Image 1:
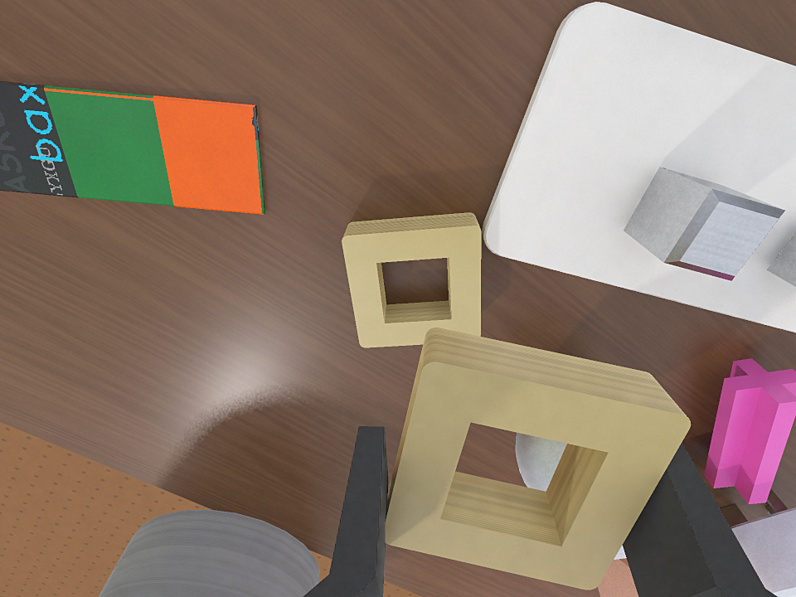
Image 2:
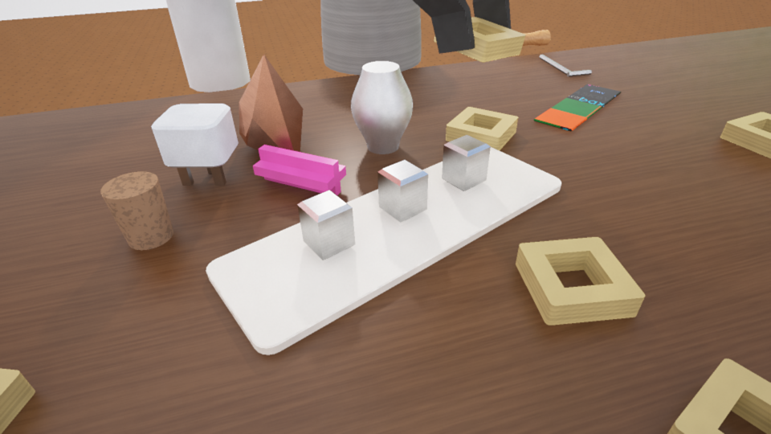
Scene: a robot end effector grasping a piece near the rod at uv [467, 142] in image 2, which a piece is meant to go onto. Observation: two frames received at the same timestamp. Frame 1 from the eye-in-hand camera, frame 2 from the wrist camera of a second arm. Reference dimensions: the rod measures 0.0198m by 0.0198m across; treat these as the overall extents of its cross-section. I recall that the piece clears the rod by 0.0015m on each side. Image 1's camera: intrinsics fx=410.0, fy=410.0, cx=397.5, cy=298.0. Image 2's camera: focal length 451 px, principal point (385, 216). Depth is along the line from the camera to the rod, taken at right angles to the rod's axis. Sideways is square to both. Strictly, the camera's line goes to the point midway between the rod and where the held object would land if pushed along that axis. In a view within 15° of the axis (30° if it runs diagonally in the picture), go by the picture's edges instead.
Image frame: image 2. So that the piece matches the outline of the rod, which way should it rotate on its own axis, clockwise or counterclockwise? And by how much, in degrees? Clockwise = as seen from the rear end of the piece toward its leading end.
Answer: 5 deg clockwise
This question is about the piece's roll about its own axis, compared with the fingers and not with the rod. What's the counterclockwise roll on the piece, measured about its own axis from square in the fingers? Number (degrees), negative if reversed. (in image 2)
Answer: -10
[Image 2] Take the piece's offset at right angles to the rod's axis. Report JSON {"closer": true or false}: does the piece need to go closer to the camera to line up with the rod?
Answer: {"closer": true}
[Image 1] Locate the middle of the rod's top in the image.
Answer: (727, 240)
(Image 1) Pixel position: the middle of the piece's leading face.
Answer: (508, 438)
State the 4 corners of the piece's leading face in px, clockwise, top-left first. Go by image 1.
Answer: (427, 324), (656, 373), (575, 533), (388, 491)
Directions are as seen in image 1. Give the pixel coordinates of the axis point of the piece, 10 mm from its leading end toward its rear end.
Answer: (516, 476)
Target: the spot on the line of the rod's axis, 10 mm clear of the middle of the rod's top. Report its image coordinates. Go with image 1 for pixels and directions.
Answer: (757, 257)
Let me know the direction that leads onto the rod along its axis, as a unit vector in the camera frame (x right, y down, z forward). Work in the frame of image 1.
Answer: [0.03, -0.50, 0.87]
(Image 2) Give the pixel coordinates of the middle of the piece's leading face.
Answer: (476, 48)
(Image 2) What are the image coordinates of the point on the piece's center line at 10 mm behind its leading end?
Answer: (480, 32)
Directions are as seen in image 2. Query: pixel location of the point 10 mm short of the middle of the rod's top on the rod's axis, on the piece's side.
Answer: (468, 127)
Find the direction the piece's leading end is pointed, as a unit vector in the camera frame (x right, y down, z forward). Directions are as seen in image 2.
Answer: [-0.13, 0.79, 0.60]
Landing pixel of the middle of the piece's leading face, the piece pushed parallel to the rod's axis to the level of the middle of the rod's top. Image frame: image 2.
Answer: (471, 102)
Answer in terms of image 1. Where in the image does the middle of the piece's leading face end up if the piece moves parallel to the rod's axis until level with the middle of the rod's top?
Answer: (481, 331)
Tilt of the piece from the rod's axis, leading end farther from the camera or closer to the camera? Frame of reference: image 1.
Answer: farther
